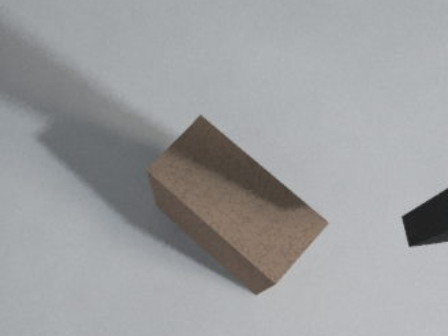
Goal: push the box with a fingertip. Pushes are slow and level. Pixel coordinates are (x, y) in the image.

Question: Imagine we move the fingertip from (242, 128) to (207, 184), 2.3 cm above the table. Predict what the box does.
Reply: It slides, and turns counterclockwise by about 30° (seen from above).
